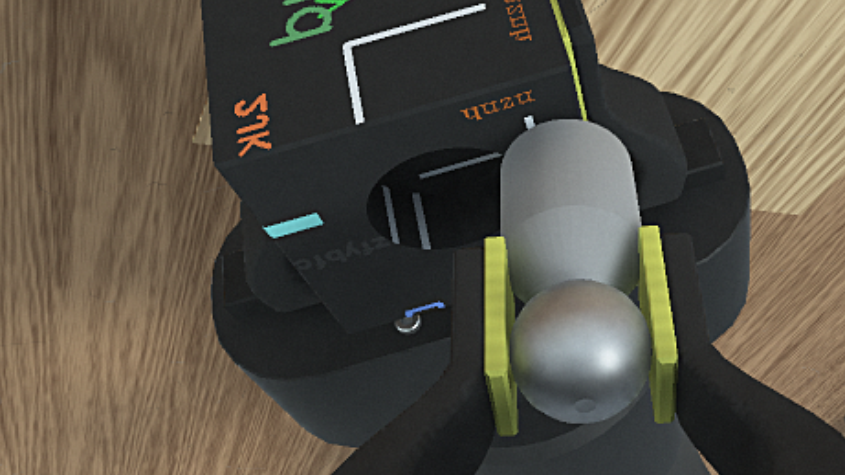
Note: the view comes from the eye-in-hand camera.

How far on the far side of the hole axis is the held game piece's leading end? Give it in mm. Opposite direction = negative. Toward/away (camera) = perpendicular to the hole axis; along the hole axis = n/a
-4.8

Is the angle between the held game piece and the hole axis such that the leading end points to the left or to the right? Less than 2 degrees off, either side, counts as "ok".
Right

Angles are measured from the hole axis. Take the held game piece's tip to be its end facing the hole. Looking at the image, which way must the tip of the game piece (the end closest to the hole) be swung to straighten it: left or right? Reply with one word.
left

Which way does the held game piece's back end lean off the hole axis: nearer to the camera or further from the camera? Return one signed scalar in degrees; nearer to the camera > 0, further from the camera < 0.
+17

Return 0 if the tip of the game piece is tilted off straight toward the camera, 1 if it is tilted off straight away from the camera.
1

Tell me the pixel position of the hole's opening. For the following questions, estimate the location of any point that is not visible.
(448, 201)

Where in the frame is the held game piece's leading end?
(566, 172)

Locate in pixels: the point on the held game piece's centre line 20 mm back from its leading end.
(574, 268)

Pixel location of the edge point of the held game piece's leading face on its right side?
(627, 163)

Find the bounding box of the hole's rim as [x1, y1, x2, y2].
[366, 147, 528, 249]

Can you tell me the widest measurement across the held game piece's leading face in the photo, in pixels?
124

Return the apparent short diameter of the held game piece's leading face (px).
100

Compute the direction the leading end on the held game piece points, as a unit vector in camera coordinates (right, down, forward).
[-0.08, -0.70, 0.71]

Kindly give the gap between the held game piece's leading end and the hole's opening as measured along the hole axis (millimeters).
3.7

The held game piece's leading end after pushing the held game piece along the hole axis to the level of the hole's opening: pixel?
(560, 152)

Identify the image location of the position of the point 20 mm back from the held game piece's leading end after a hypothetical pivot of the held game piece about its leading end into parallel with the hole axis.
(602, 292)

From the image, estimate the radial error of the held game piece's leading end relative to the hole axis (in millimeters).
17.8
